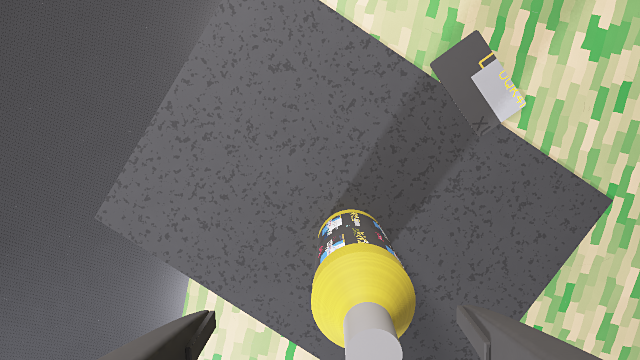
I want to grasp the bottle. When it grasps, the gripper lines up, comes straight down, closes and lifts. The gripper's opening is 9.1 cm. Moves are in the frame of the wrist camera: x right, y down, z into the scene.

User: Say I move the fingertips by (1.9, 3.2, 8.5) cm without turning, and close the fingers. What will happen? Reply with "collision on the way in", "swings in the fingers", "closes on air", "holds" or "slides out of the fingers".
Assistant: holds

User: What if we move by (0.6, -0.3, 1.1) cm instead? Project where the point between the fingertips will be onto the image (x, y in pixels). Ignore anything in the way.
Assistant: (348, 297)

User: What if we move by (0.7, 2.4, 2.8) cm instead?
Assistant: (347, 346)

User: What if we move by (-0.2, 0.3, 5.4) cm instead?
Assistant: (326, 284)

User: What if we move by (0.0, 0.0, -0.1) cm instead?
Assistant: (335, 316)

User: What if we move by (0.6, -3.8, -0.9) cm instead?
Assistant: (354, 219)
